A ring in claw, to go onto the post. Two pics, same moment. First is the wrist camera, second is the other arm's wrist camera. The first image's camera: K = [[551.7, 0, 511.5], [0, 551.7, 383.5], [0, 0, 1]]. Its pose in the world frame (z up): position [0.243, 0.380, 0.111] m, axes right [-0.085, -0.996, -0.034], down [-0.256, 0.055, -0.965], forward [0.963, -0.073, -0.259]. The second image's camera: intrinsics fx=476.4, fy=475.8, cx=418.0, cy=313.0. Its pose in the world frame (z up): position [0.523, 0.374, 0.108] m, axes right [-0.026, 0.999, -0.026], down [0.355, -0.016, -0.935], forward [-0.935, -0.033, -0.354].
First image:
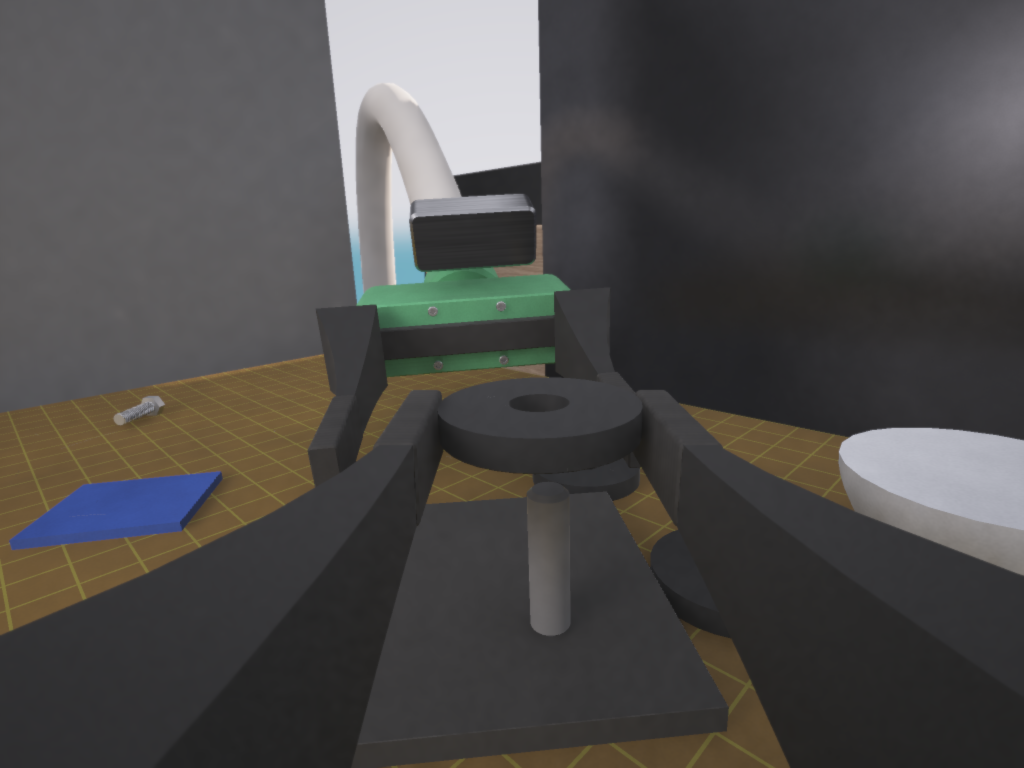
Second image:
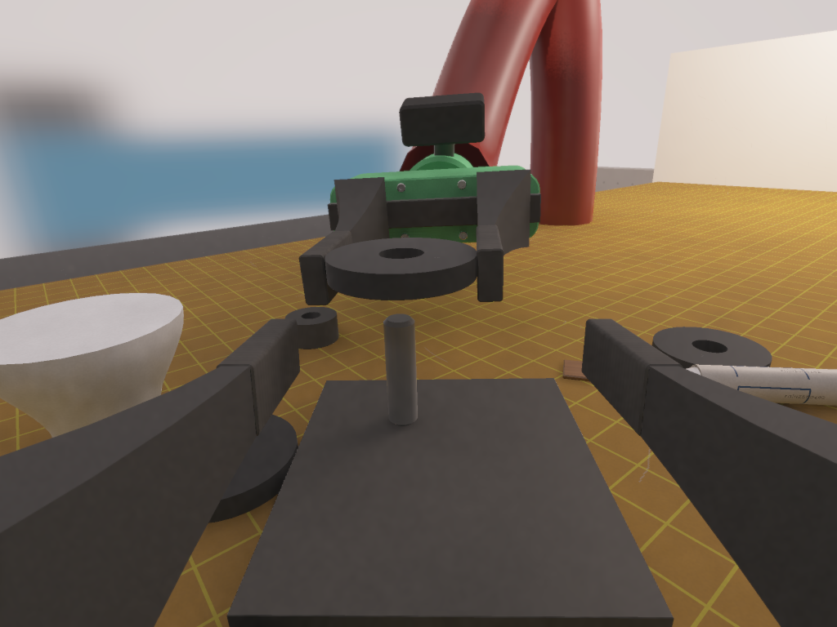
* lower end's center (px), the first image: (539, 433)
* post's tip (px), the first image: (547, 488)
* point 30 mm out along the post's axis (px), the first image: (545, 374)
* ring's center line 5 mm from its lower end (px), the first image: (539, 413)
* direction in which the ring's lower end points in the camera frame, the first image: [0.03, 0.97, 0.26]
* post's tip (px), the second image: (398, 318)
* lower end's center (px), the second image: (402, 276)
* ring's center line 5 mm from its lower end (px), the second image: (401, 261)
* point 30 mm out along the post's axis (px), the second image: (395, 231)
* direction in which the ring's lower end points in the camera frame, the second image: [0.03, 0.93, 0.35]
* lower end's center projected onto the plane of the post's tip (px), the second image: (403, 318)
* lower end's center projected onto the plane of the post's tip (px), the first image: (540, 488)
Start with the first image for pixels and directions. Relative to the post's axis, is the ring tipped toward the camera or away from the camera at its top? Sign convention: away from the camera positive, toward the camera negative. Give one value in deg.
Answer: 0
